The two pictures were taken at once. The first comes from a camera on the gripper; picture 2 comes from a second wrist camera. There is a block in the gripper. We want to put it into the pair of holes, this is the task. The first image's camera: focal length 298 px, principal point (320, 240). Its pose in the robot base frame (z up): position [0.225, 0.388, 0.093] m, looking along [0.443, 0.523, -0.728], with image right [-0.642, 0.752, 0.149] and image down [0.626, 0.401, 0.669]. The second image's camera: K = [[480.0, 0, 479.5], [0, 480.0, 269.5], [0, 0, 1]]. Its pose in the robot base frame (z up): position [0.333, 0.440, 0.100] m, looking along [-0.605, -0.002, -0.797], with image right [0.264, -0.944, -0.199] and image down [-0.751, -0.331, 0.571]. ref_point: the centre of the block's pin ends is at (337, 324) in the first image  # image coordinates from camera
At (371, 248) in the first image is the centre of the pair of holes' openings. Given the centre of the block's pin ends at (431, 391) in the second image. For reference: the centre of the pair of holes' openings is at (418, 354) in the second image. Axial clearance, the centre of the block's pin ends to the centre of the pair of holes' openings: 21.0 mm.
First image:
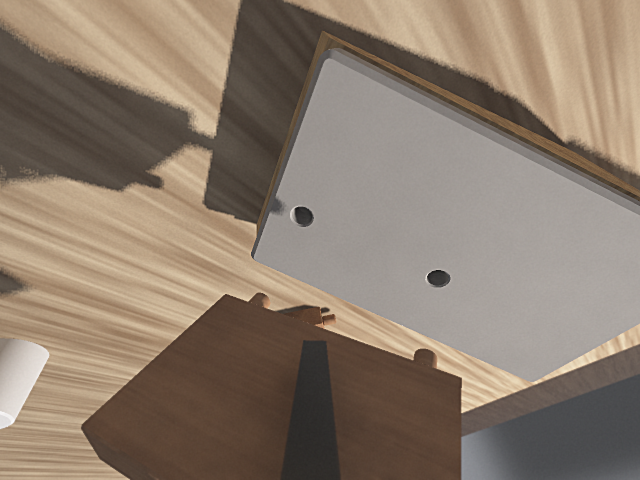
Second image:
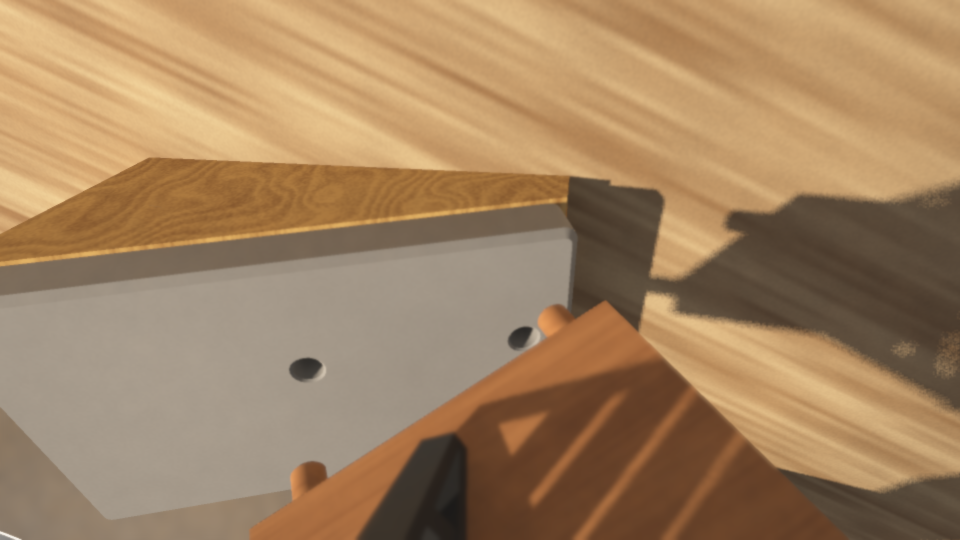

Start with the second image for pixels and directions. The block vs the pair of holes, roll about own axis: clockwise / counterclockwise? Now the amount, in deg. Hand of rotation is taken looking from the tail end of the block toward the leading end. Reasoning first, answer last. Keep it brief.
Across its leading end, its midline runs from (293, 479) to (563, 306)
Matched to the pair of holes, that would run from (265, 448) to (568, 343)
So it's rolled about 21° counterclockwise
Answer: Counterclockwise, 21°
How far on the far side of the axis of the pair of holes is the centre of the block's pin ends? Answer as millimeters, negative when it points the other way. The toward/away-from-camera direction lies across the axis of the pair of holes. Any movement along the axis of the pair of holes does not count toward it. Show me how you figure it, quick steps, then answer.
The second image: leading end at (431, 391), pair of holes at (418, 354)
The first image: leading end at (337, 324), pair of holes at (371, 248)
Let g be the gap along the axis, d the offset away from the second image's camera, and s the offset to the right in the second image
s ≈ 1.7 mm
In the second image it looks 5.9 mm out along the axis: 0.7 g + 0.72 d - 0.01 s = 5.9
In the first image it looks 20.5 mm out along the axis: 0.58 g - 0.72 d - 0.37 s = 20.5
Solving: g = 21.1 mm, d = -12.3 mm
Answer: -12.3
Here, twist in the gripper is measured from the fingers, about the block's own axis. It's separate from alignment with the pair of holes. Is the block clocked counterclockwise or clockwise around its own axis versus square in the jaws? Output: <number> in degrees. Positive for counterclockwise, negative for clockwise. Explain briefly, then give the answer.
Across its leading end, its midline runs from (293, 479) to (563, 306)
Square in the fingers, that would run from (291, 477) to (564, 309)
So it's rolled about 1° counterclockwise
Answer: 1
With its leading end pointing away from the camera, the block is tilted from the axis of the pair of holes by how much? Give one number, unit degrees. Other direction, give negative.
0
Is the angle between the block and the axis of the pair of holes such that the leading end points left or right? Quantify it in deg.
Left, 13°
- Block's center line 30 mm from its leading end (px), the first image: (280, 436)
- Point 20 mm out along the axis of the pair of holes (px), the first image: (367, 296)
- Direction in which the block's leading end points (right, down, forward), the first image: [0.39, -0.44, 0.81]
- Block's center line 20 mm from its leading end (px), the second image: (480, 504)
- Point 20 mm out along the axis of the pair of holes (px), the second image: (425, 435)
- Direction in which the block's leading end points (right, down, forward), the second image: [-0.39, -0.53, 0.76]
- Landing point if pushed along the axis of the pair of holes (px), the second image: (422, 307)
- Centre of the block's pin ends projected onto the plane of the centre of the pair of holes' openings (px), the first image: (346, 272)
